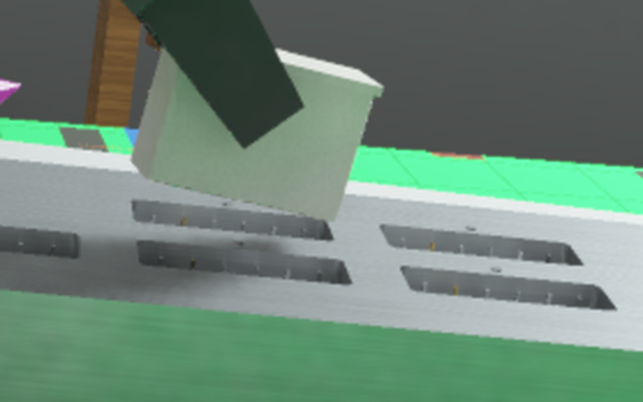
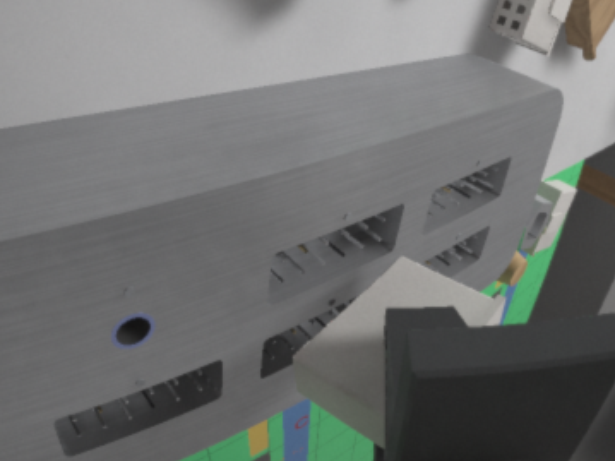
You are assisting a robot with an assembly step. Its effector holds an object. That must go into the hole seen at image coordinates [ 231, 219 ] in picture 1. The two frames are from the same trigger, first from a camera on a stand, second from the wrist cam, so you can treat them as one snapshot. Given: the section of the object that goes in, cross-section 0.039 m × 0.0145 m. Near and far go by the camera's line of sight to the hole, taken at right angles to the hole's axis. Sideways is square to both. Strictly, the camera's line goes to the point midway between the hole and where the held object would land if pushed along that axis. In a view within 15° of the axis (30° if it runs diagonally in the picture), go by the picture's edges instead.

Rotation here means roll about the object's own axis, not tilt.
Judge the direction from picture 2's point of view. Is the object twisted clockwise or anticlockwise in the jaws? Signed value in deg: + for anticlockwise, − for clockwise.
4
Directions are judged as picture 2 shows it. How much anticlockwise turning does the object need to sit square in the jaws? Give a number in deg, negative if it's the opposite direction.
-4
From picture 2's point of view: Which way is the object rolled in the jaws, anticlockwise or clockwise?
Anticlockwise
